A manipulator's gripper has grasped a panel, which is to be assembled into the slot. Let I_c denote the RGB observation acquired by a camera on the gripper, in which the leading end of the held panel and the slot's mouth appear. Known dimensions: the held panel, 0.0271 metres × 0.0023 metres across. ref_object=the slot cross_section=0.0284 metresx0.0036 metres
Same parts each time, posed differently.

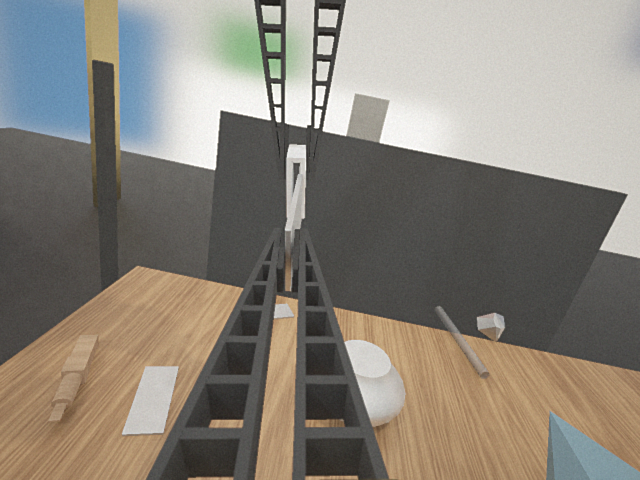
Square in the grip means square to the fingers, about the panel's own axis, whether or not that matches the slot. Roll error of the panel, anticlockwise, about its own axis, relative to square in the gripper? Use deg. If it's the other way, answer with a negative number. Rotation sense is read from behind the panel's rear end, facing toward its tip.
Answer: 0
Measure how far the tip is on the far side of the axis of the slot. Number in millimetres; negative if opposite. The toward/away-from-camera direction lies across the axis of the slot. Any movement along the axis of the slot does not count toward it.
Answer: 4.8
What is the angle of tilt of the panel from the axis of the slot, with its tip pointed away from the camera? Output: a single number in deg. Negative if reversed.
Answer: 0
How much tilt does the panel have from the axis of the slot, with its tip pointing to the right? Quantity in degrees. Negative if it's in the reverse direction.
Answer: 3
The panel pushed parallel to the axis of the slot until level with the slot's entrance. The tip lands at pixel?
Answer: [299, 197]
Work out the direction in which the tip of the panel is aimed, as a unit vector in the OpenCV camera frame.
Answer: [0.02, -0.47, 0.88]

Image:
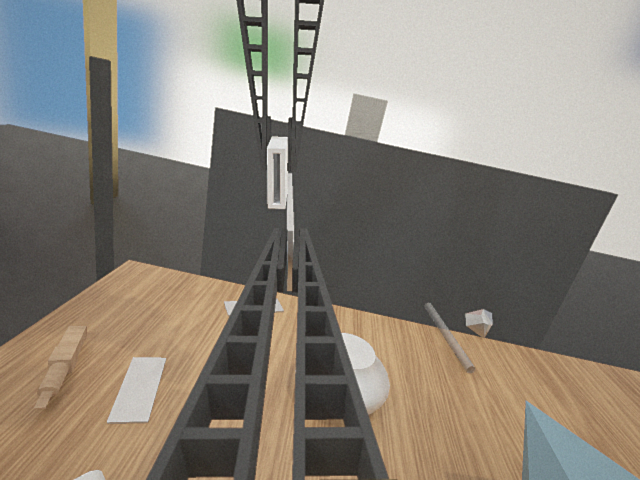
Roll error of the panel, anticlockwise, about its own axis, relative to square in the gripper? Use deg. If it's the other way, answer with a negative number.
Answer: 0
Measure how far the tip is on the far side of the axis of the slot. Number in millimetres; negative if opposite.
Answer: 6.3
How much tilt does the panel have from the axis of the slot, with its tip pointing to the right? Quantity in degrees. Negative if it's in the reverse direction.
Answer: -3
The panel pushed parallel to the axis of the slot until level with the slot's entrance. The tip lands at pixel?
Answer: [289, 193]
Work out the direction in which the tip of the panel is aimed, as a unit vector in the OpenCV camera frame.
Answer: [-0.08, -0.47, 0.88]

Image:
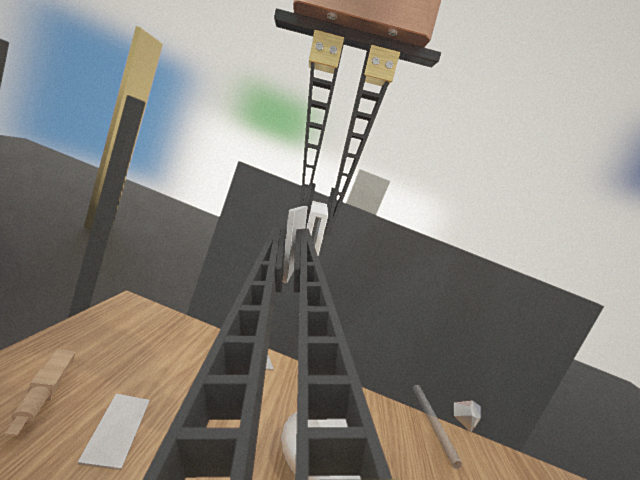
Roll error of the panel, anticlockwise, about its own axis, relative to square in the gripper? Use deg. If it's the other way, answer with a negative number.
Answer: -5
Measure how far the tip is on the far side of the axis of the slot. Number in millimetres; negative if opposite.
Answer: -8.3
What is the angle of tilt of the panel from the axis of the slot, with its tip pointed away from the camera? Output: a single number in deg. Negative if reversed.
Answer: 11
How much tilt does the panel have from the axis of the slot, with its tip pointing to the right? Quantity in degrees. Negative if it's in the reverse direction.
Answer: 3
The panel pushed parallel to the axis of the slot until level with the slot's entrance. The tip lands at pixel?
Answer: [303, 226]
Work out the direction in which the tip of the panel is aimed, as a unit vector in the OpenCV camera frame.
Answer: [0.03, -0.12, 0.99]

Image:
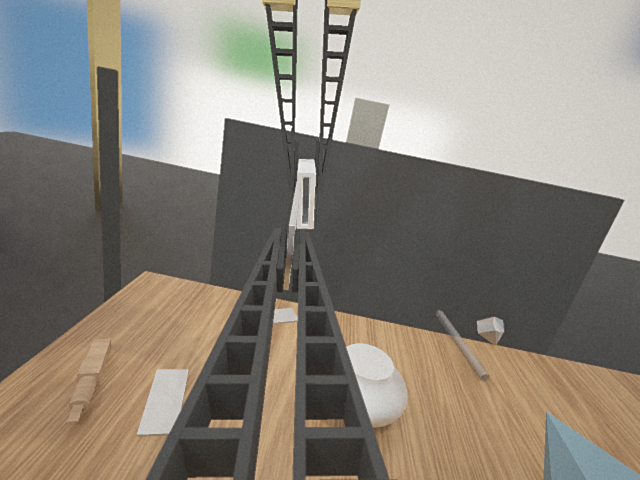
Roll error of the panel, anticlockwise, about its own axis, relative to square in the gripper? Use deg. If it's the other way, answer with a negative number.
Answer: -5
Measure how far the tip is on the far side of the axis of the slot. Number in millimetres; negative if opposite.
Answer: -1.2
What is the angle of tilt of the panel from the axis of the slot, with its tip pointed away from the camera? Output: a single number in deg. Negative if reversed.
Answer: 4
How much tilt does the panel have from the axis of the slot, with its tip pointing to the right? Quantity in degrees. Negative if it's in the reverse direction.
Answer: 1
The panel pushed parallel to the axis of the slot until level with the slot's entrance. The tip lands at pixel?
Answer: [296, 199]
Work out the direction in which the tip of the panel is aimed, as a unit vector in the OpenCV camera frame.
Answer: [-0.02, -0.39, 0.92]

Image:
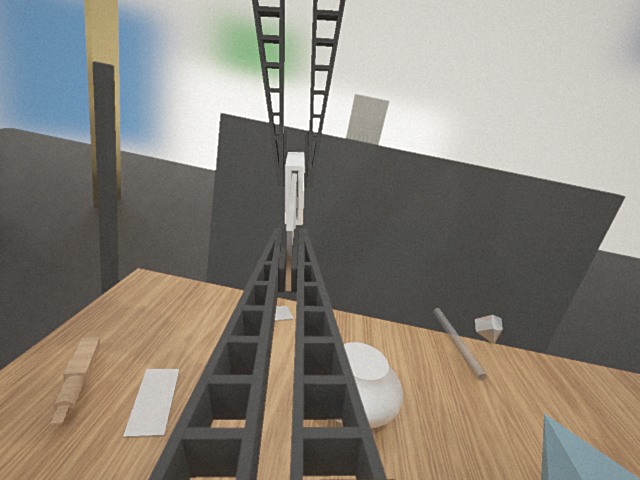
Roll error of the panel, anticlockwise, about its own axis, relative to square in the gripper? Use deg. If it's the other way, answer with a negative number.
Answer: 0
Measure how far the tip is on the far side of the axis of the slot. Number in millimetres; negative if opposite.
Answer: 0.0
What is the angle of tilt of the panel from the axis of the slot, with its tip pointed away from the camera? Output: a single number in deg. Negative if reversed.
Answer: 0
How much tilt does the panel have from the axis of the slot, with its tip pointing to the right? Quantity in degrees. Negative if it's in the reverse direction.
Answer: 0
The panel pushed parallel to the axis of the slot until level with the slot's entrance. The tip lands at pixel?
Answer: [294, 196]
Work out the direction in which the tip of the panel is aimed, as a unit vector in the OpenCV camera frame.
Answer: [-0.04, -0.47, 0.88]

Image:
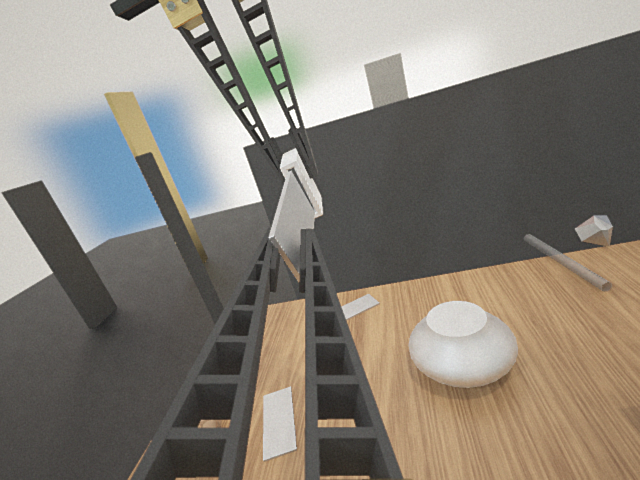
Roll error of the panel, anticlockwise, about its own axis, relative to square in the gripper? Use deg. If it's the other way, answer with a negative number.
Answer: 30
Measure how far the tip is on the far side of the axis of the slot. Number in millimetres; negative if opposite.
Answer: -0.5
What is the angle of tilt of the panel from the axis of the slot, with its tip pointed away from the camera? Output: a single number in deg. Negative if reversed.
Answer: -3
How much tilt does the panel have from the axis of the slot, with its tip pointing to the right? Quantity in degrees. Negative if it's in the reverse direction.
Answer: 3
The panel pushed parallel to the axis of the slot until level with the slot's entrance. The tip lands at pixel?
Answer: [301, 191]
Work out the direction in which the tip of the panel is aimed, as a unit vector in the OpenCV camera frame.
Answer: [0.02, -0.52, 0.85]

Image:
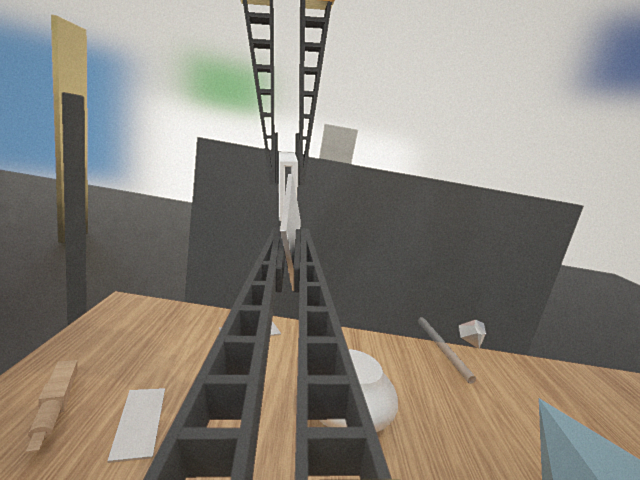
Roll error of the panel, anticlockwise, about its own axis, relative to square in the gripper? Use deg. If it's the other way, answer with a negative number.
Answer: 10
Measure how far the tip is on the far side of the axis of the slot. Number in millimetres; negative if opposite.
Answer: 1.6
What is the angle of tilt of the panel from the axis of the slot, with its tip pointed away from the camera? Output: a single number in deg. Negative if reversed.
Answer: -4
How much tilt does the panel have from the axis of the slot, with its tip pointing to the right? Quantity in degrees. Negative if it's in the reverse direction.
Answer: 5
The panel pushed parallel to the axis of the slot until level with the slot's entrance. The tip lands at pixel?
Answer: [293, 193]
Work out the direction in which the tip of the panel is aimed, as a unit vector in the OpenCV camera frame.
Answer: [-0.04, -0.47, 0.88]

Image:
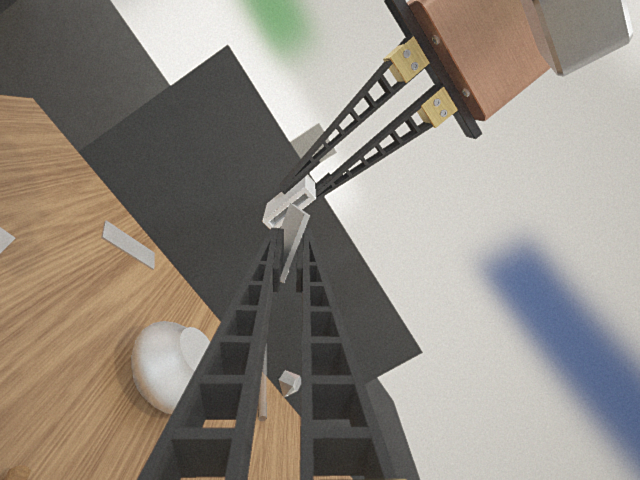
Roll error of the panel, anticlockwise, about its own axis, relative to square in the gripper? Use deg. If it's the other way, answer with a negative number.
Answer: -19
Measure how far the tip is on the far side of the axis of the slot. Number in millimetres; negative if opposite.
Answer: 2.2
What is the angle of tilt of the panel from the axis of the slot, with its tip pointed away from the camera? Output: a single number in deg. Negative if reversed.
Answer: 20
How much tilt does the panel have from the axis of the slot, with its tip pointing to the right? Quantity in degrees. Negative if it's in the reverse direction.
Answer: -5
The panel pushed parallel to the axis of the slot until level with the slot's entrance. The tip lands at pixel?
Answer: [285, 213]
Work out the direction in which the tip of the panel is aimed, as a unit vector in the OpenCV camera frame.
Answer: [-0.16, -0.16, 0.97]
